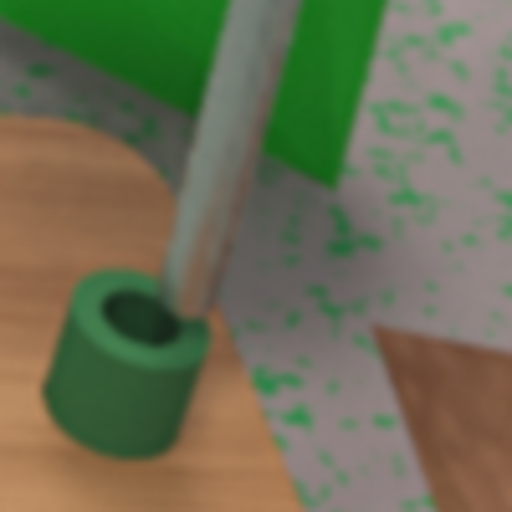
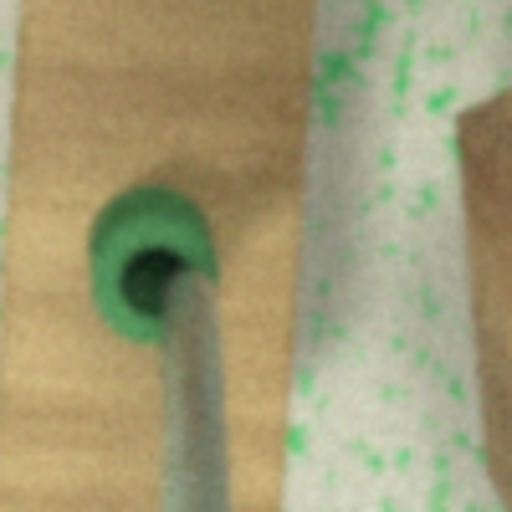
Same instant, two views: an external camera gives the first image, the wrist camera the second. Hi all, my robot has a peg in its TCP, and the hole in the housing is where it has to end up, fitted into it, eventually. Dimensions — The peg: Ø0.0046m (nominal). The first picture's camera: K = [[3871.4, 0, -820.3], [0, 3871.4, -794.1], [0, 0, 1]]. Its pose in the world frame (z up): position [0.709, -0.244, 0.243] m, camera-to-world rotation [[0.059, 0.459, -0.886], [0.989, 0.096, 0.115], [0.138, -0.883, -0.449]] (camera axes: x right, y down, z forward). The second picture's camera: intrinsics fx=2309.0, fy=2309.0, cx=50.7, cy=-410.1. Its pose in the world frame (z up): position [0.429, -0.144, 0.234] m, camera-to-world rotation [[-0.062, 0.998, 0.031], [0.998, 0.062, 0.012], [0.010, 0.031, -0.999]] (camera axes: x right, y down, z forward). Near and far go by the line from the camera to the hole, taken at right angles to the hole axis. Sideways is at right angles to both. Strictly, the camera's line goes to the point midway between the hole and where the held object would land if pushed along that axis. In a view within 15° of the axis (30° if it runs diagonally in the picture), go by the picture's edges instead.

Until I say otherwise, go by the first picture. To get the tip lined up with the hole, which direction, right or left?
Left

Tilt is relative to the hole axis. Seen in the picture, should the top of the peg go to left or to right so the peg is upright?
right

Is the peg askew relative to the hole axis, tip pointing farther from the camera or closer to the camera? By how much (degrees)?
Farther, 3°

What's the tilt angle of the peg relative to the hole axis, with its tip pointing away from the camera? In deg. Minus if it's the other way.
3

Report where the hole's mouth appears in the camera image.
[141, 318]

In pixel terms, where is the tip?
[185, 295]

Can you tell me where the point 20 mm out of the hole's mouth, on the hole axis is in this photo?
[208, 113]

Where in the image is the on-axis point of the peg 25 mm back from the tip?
[255, 40]

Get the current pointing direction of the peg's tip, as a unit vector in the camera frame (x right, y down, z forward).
[-0.08, 0.88, 0.47]

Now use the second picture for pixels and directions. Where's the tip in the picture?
[191, 298]

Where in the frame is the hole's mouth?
[156, 281]

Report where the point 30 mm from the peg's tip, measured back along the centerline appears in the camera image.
[195, 455]

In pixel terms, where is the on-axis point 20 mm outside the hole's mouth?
[171, 372]

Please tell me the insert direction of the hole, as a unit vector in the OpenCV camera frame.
[-0.01, -0.03, 1.00]

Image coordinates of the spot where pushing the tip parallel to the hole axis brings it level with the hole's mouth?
[188, 287]

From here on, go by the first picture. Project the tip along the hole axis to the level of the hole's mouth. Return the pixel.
[176, 323]
